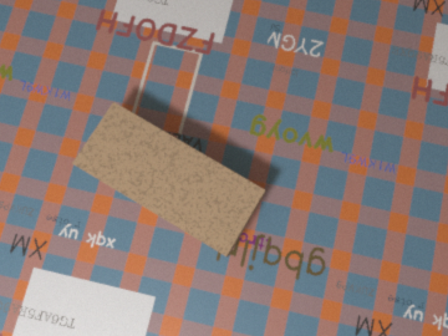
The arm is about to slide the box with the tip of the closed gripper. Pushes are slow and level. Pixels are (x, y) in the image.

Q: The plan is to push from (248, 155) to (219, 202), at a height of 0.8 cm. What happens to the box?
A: It slides, and turns clockwise by about 25° (seen from above).
